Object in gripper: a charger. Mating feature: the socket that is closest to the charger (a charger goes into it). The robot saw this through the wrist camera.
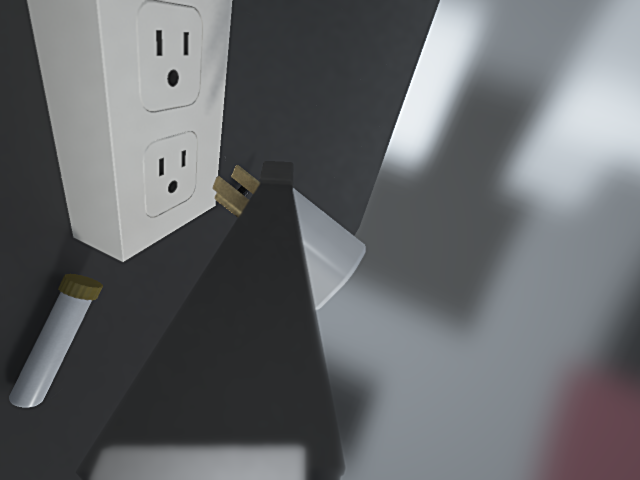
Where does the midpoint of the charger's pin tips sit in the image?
[221, 184]

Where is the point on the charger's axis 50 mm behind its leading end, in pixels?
[314, 258]

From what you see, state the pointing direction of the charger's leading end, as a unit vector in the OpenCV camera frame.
[-0.78, -0.62, 0.00]

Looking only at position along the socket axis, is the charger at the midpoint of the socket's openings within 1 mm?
No

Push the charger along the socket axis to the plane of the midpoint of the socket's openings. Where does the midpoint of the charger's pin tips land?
[183, 168]

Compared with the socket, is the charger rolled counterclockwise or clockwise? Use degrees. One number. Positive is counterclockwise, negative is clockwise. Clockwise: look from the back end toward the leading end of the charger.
5

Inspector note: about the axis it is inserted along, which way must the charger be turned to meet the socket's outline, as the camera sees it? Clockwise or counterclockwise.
clockwise

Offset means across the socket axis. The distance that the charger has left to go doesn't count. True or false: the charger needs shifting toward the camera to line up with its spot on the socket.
True

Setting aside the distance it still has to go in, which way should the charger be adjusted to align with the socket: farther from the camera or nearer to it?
Nearer

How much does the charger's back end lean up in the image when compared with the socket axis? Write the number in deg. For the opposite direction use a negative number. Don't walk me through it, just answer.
-15

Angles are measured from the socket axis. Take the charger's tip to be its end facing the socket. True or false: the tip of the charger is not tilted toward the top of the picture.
False

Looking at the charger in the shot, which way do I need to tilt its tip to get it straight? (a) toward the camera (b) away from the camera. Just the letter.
b

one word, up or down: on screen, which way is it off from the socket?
up

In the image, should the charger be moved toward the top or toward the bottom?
Bottom
